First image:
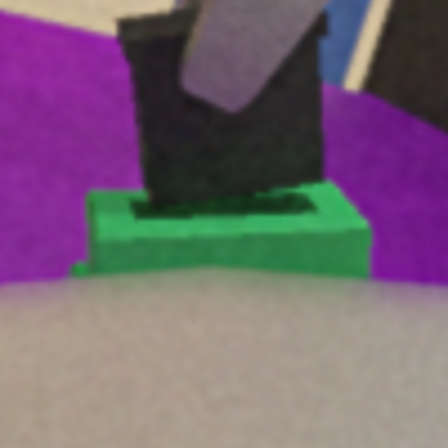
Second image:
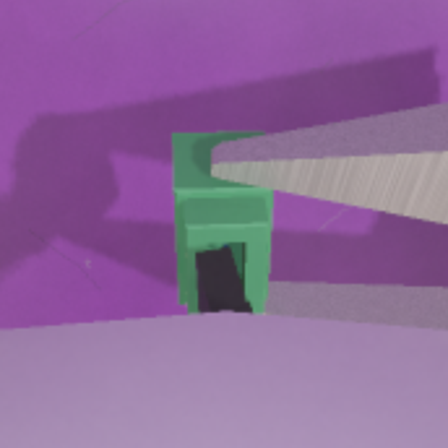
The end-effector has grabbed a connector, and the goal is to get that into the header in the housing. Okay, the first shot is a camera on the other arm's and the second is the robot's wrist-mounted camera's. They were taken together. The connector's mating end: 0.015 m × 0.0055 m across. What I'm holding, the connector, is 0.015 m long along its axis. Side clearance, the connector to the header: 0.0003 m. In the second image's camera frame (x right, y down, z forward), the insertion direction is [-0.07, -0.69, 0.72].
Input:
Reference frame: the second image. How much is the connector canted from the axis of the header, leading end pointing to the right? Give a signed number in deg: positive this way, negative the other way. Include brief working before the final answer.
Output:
Leading end at [213, 280]
10 mm back along its center line: [226, 329]
If it were straight, that would be at [216, 325]
The difference has a component of 9.7 px to the right
At about 6.64 px/mm, that's 9.7 / 6.64 = 1.5 mm
Its back end leans asin(1.5 / 10) = 9° that way, so its leading end points to the left
So: -9

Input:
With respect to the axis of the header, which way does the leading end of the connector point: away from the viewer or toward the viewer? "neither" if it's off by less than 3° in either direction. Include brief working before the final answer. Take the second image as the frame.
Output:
If it were straight, the connector would be seen about 43° from end-on
It's seen about 50° from end-on
Its back end leans 50 - 43 = 7° away from the viewer, so its leading end points toward the viewer
So: Toward

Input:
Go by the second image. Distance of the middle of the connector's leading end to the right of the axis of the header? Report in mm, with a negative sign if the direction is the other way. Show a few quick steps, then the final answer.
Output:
Leading end at [213, 280], header at [226, 279]
Gap along the axis ≈ 1.3 mm
Pushed straight in, it lands at [213, 274]
Its miss has a component of 12.7 px to the left
Scale that way ≈ 6.23 px/mm
Offset = 12.7 / 6.23 = 2.0 mm
So: -2.0

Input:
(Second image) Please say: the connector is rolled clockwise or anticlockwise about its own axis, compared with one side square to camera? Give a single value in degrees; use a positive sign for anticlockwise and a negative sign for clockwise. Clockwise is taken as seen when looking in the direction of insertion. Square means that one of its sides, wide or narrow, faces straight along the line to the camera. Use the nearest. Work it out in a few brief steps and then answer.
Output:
Across its leading end, its midline runs from [196, 283] to [230, 277]
Square to the camera, that would run from [196, 284] to [230, 275]
So it's rolled about 9° clockwise
So: -9
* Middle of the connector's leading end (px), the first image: [232, 184]
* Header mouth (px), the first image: [223, 206]
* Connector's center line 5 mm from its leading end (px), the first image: [228, 130]
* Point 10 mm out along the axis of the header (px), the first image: [224, 90]
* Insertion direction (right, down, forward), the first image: [-0.01, 0.96, 0.27]
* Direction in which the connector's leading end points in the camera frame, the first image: [0.07, 0.90, 0.43]
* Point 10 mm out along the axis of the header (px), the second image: [230, 324]
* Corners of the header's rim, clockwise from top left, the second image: [207, 243], [246, 242], [243, 312], [208, 314]
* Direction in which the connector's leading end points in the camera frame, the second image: [-0.22, -0.75, 0.63]
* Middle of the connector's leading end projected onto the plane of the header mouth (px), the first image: [232, 198]
